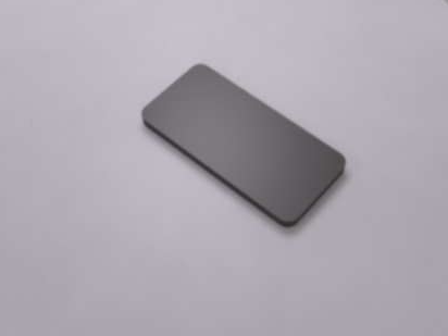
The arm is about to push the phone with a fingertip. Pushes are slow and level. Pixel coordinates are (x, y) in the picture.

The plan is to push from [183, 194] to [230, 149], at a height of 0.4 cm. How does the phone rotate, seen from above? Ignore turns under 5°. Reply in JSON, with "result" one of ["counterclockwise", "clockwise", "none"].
{"result": "none"}
